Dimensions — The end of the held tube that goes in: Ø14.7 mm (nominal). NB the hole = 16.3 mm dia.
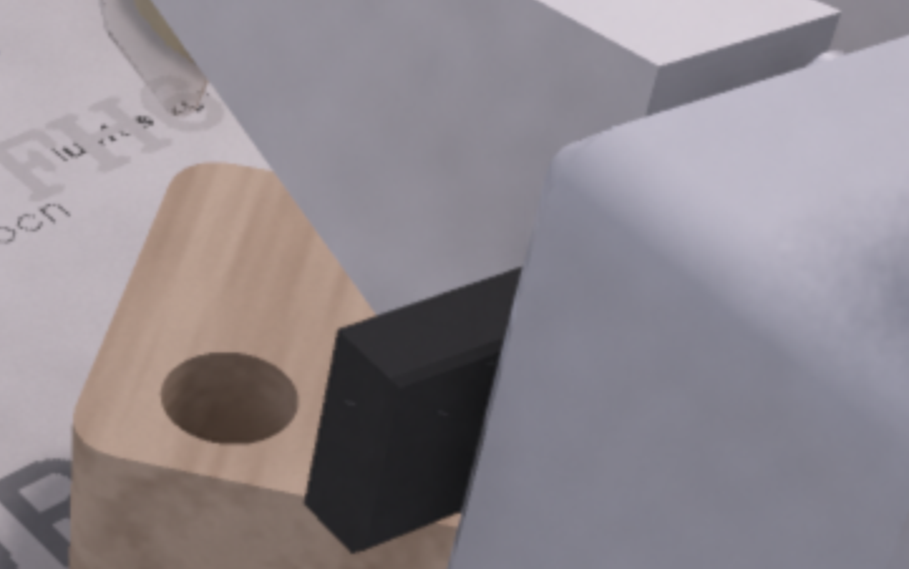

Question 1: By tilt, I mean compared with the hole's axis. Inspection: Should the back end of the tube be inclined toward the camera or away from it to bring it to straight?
The back end should be inclined 5.6° away from the camera.
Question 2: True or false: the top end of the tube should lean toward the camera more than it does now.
False
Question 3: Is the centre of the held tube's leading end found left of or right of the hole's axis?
left
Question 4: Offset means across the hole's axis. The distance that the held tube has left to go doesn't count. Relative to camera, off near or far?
Far
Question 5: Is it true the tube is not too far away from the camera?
No
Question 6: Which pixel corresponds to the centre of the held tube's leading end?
[181, 106]
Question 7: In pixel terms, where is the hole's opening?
[229, 397]
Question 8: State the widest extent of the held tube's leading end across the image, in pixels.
33 px
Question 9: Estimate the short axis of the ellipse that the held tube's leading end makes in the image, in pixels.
21 px
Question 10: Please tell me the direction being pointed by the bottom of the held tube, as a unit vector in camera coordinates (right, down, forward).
[0.13, 0.69, 0.71]
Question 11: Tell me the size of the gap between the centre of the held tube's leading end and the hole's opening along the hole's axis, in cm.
3.45 cm
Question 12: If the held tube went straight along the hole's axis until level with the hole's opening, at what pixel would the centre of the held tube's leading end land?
[168, 340]
